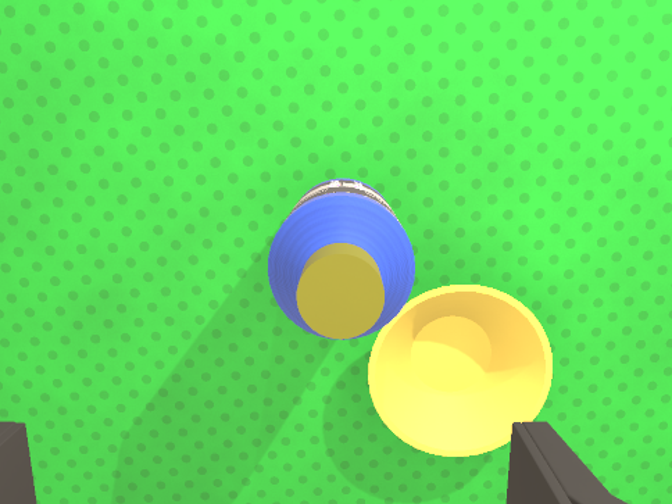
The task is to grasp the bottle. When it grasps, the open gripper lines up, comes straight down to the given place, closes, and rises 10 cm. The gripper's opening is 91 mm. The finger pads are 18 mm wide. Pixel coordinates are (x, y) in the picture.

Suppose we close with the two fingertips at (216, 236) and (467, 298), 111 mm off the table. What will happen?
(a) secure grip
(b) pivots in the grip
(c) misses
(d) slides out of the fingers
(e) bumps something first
a
